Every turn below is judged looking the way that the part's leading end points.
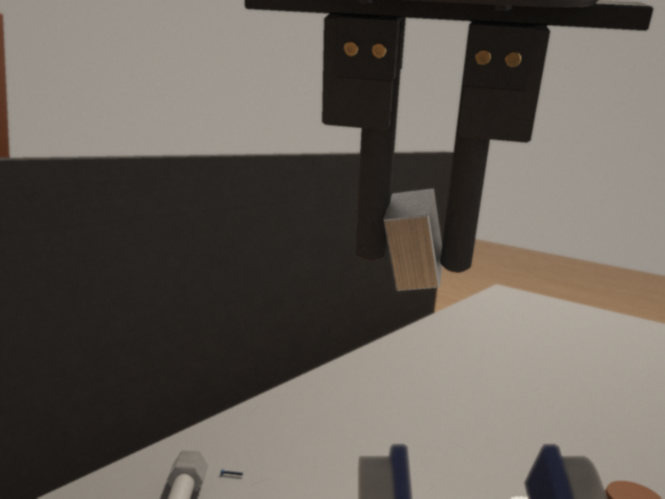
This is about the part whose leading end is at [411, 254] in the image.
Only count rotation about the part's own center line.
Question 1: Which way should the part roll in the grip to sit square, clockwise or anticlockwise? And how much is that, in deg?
14° anticlockwise
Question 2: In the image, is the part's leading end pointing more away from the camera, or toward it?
toward
